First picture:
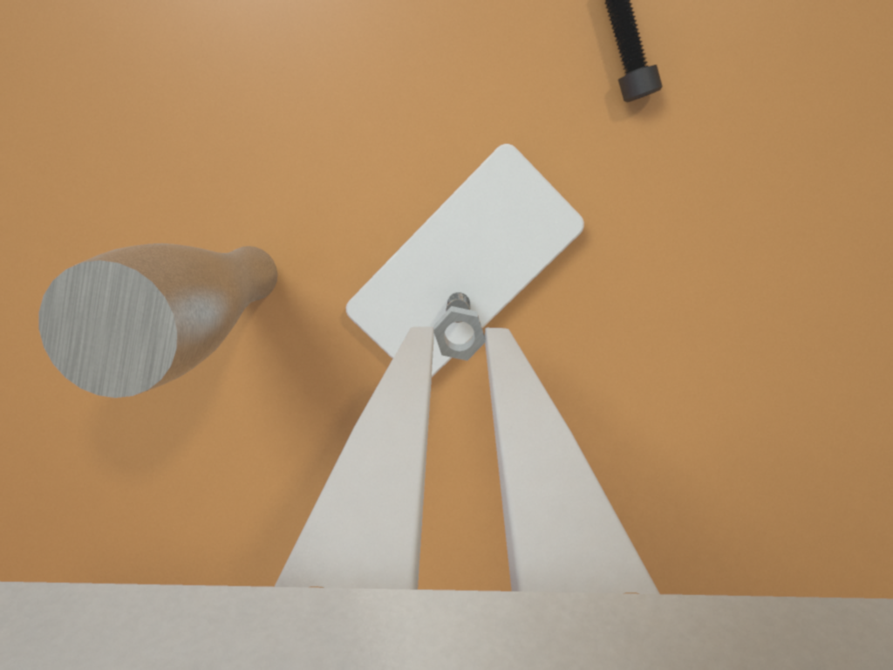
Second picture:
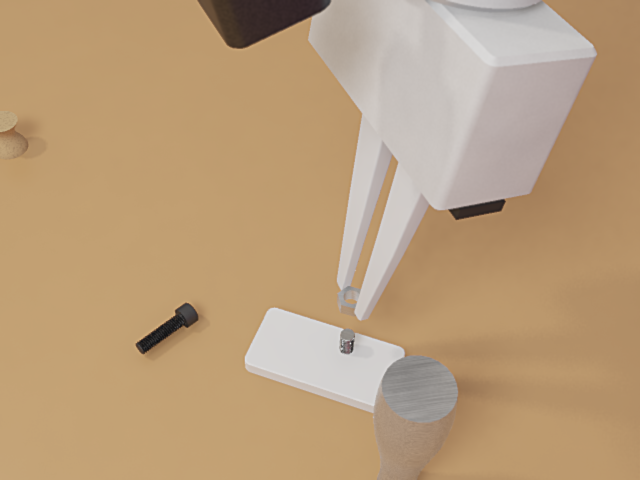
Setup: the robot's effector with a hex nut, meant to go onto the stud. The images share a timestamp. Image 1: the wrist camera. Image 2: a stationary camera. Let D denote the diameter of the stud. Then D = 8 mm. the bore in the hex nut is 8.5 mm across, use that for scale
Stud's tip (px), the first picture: (458, 310)
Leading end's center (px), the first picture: (459, 330)
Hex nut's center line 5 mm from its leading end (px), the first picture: (459, 334)
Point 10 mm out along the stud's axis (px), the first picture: (457, 317)
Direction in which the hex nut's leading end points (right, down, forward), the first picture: [0.01, -0.26, 0.97]
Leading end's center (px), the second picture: (350, 305)
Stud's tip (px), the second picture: (347, 334)
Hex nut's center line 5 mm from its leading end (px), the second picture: (351, 299)
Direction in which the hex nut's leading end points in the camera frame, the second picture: [-0.04, 0.67, 0.74]
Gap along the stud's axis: 24.7 mm
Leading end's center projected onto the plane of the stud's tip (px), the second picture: (348, 332)
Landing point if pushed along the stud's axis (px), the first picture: (460, 313)

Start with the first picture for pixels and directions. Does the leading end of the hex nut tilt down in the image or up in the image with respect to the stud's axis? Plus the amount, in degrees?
2.0° up

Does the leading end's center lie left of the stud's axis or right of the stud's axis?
Right

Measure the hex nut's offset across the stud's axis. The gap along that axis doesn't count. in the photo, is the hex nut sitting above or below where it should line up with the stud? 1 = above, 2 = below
2

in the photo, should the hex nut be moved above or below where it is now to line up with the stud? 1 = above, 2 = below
1
